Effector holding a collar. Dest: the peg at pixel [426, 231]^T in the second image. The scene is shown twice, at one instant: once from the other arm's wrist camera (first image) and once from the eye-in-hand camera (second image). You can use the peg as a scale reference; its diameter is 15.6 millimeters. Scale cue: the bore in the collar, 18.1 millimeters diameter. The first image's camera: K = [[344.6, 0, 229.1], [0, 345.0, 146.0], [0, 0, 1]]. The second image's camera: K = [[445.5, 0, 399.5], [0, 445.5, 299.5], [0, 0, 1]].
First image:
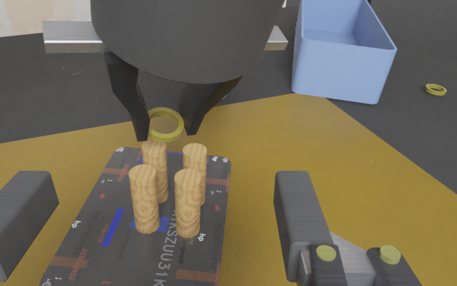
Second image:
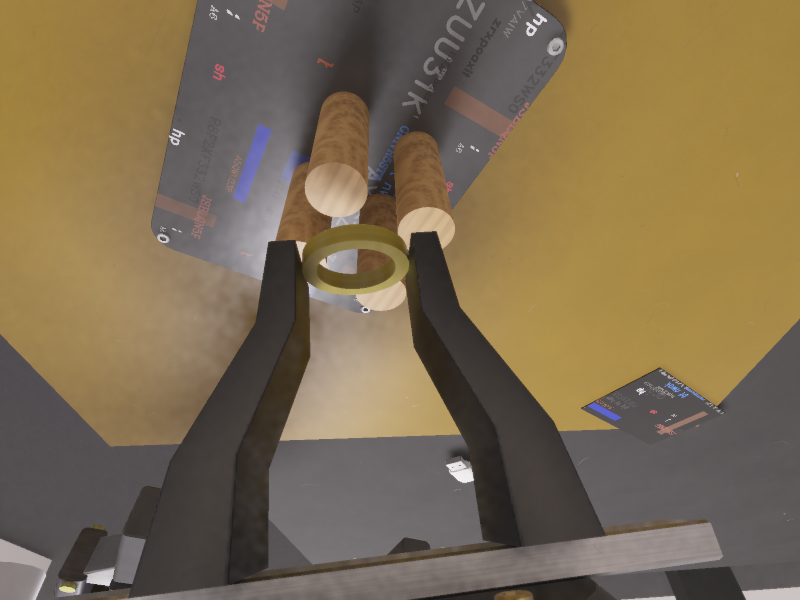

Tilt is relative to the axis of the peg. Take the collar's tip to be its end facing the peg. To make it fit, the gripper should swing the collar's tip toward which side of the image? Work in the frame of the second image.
Right

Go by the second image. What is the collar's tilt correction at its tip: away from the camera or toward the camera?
The tip needs 19° away from the camera.

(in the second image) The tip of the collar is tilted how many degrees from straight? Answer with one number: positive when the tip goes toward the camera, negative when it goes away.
+19°

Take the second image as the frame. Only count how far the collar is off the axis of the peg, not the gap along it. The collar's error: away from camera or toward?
Toward the camera.

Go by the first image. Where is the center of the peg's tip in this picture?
(194, 150)

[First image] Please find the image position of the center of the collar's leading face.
(162, 126)

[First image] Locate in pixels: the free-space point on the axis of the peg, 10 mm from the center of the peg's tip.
(195, 137)

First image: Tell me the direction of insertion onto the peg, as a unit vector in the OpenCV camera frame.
[-0.07, 0.80, 0.59]

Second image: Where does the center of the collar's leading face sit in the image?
(355, 254)

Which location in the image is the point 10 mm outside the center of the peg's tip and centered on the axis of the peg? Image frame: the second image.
(429, 254)

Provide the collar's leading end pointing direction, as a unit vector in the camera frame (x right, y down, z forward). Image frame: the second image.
[-0.11, -0.89, 0.44]

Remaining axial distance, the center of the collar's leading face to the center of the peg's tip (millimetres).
17.6 mm

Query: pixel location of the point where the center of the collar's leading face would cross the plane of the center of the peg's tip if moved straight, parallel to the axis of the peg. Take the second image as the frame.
(357, 211)

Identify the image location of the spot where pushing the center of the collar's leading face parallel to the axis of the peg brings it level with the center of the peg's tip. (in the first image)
(164, 149)

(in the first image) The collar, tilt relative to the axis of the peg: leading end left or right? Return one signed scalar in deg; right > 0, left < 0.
-10
